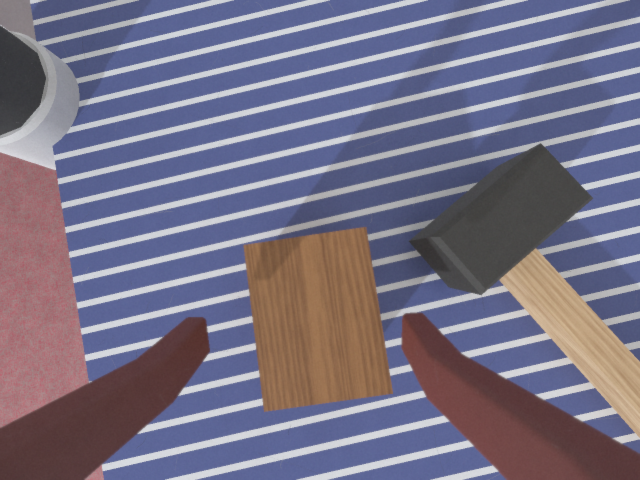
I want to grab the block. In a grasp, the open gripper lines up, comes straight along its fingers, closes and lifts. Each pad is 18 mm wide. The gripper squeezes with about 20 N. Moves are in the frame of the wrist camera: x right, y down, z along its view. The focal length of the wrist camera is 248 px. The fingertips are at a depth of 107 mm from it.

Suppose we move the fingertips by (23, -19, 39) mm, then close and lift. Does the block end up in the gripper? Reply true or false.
false

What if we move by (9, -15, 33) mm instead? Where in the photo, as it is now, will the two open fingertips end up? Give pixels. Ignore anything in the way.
(250, 286) and (399, 283)

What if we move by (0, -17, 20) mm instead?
(225, 287) and (388, 283)

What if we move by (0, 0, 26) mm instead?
(229, 317) and (385, 314)

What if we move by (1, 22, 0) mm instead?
(211, 385) and (405, 382)

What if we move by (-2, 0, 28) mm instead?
(228, 316) and (381, 312)

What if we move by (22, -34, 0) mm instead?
(258, 258) and (452, 253)
